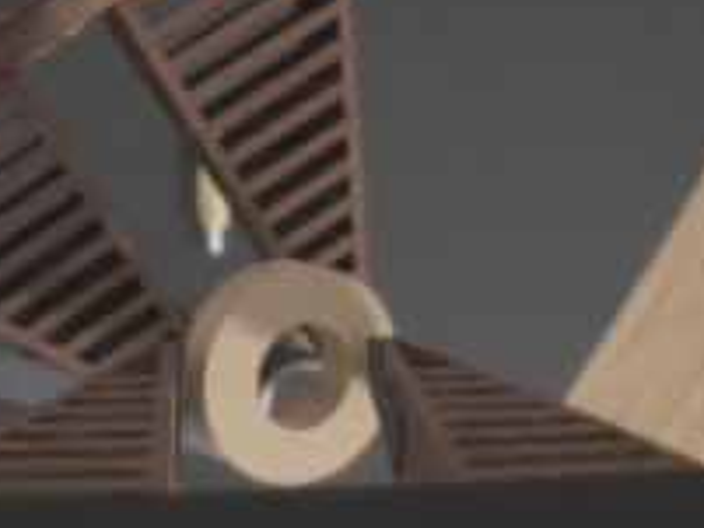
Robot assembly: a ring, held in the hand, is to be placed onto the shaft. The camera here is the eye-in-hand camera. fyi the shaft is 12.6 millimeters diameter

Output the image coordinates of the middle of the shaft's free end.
x=307, y=408

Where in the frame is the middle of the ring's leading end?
x=277, y=365

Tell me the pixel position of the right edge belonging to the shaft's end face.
x=344, y=406

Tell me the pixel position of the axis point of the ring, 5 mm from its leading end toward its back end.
x=297, y=374

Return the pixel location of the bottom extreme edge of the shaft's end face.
x=306, y=445

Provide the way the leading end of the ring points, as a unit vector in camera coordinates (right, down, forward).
[-0.45, -0.20, 0.87]

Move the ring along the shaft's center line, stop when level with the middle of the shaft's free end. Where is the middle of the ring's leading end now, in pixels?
x=268, y=356

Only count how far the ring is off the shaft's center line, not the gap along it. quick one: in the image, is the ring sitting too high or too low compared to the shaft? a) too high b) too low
a

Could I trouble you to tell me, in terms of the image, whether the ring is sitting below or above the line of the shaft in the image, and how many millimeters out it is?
Above, 7 mm

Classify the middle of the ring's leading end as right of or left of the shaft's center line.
Left

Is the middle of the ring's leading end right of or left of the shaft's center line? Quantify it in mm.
5 mm left

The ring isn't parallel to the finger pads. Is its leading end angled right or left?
Left
